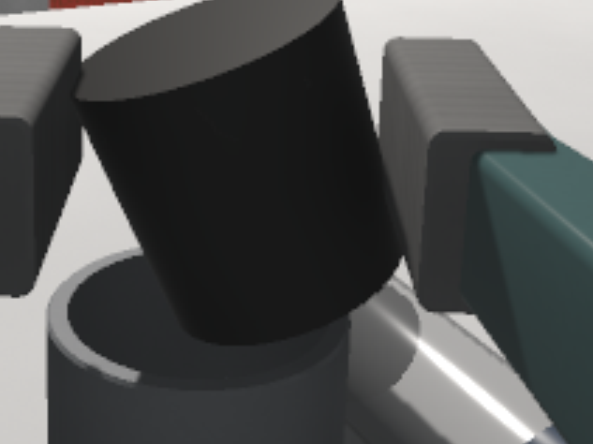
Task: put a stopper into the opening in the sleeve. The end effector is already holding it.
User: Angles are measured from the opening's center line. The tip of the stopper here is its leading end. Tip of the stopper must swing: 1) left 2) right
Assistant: 1
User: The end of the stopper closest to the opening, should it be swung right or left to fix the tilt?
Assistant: It should be swung left.
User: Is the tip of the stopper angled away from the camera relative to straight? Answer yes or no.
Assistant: yes
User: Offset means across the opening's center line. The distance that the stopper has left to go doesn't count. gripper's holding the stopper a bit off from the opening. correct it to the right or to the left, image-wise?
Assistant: to the left
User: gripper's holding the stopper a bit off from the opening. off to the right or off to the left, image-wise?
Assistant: to the right
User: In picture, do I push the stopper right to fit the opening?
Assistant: No
